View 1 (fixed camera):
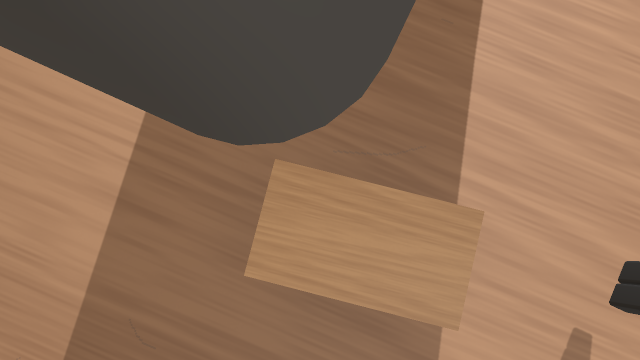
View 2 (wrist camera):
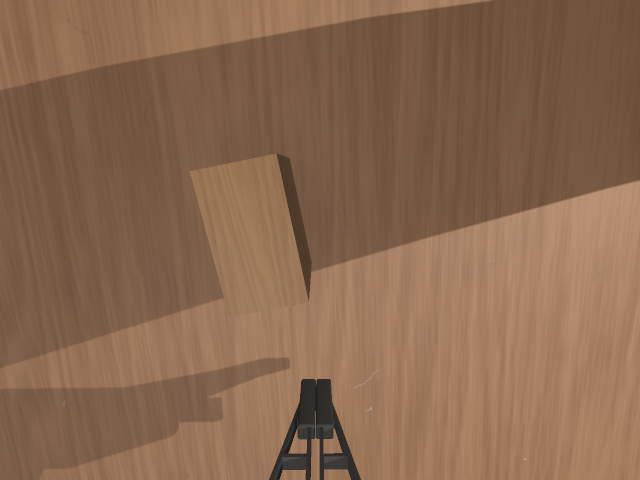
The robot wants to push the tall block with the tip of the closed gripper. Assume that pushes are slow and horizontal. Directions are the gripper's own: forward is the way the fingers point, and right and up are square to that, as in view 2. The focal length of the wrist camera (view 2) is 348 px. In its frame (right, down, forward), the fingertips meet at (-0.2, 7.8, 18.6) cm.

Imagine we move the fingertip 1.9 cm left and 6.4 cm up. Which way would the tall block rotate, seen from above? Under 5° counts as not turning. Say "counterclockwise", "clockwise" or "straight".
straight

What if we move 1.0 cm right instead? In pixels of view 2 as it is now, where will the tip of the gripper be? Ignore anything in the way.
(334, 384)

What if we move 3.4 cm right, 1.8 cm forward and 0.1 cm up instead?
(373, 364)
